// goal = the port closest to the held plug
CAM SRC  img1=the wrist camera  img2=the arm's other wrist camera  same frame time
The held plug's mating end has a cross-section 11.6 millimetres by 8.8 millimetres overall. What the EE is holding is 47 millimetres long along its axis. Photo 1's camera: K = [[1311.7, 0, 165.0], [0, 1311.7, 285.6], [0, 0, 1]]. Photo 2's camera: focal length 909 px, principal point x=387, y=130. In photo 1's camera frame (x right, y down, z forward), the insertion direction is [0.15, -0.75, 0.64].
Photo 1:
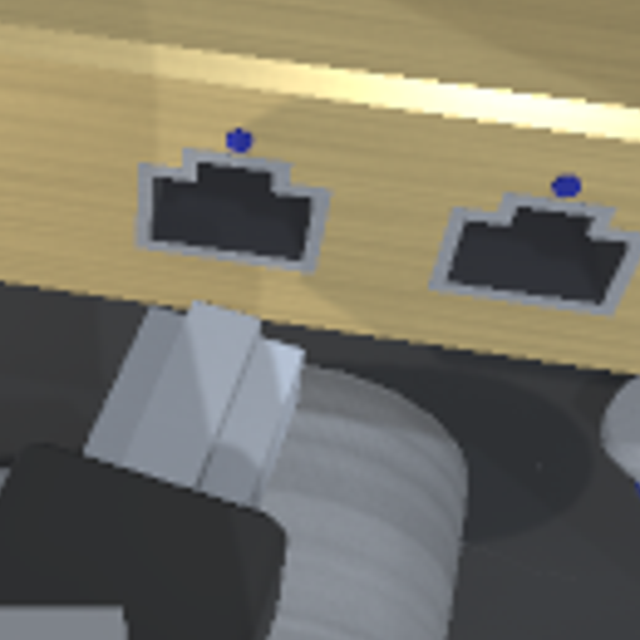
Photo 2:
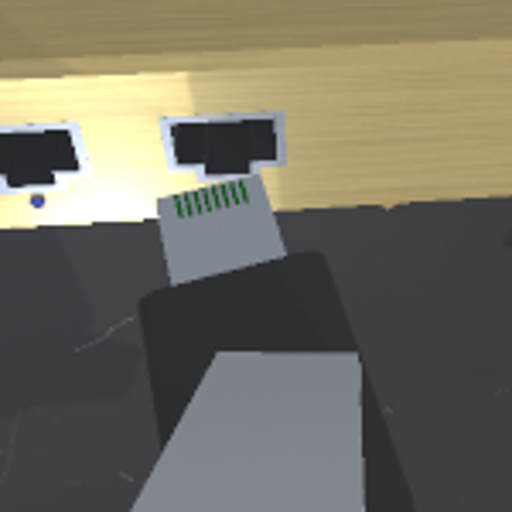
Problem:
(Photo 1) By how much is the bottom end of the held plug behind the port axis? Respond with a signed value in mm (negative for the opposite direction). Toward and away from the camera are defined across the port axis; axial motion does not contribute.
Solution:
+1.9

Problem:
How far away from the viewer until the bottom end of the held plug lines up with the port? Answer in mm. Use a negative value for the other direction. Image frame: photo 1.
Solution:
-1.9

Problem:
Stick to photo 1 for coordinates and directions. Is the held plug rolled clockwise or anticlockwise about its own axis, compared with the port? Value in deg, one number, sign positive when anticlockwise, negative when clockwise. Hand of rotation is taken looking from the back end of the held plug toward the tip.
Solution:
+2.5

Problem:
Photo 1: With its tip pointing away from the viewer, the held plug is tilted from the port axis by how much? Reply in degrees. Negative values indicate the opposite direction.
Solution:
-3.6

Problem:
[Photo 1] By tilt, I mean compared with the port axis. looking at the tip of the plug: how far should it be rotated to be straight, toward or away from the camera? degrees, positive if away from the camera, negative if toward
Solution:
+3.6°

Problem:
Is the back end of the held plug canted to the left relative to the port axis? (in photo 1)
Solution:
Yes

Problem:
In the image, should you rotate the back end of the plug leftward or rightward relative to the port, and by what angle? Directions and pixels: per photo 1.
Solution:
Rightward, 11.3°
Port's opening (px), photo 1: x=229, y=219
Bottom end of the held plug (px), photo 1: x=226, y=351
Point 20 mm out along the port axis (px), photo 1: x=195, y=430
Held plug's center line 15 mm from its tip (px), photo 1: x=155, y=523
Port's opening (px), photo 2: x=224, y=142
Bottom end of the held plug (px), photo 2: x=211, y=205
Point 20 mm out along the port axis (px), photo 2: x=224, y=277
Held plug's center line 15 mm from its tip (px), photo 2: x=239, y=310
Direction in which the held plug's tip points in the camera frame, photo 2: [-0.32, -0.65, 0.69]
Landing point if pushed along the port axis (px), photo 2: x=213, y=131
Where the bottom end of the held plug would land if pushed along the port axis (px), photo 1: x=243, y=238
